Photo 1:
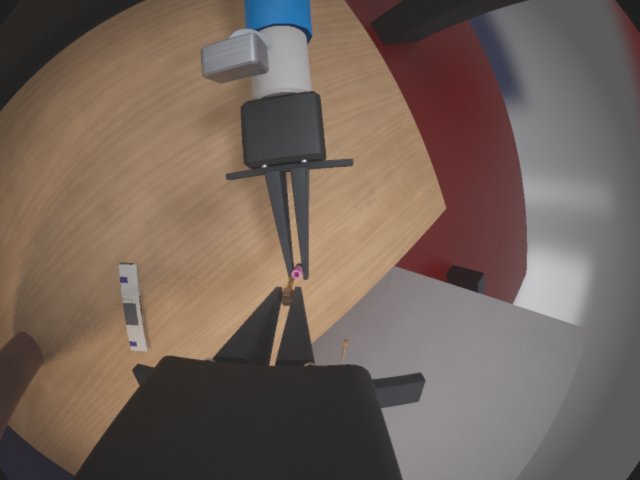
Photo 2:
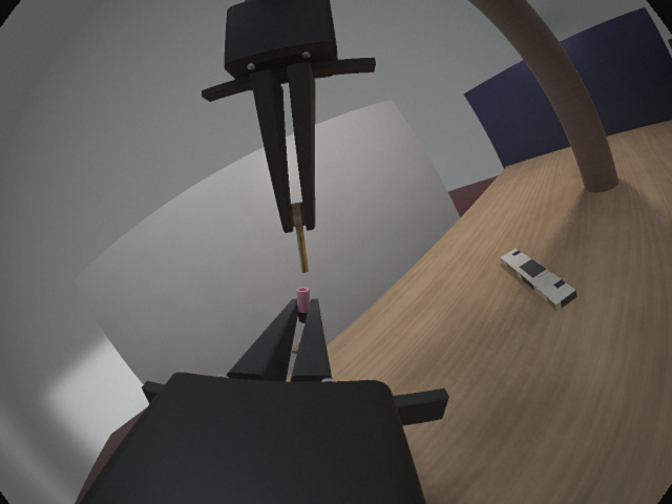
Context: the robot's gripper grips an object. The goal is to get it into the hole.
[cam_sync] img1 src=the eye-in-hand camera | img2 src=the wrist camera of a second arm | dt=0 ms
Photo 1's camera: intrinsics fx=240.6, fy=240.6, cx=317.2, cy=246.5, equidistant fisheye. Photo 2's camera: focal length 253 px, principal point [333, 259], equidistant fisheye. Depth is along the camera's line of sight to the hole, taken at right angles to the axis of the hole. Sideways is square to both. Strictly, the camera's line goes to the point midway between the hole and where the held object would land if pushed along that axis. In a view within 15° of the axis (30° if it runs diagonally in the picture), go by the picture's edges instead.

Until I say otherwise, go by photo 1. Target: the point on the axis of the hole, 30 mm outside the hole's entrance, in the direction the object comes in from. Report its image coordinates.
[291, 287]
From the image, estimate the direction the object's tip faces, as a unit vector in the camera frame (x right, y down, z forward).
[-0.03, -0.21, 0.98]
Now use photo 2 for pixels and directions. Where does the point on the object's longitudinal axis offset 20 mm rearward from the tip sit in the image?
[301, 241]
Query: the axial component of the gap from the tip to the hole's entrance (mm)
12
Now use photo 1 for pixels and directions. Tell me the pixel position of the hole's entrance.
[296, 274]
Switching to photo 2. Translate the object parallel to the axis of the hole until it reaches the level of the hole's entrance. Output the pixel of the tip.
[306, 289]
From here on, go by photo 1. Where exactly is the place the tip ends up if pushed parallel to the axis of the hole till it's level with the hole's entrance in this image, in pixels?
[293, 274]
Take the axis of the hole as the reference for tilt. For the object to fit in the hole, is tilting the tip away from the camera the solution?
No
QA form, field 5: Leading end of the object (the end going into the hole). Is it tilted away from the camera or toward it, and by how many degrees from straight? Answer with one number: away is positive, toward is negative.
2°
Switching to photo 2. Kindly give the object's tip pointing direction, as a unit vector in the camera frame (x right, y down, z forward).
[0.10, 0.97, 0.23]
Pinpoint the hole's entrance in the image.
[302, 289]
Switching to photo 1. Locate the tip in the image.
[291, 279]
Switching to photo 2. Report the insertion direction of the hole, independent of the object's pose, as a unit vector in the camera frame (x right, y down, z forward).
[0.02, 0.97, 0.24]
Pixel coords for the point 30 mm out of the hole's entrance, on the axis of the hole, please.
[300, 244]
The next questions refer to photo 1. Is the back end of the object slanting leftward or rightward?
It slants rightward.
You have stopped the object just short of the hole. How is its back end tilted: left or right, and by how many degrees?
Right, 4°
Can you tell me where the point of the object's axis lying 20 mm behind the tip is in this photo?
[289, 287]
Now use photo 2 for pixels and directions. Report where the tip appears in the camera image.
[305, 271]
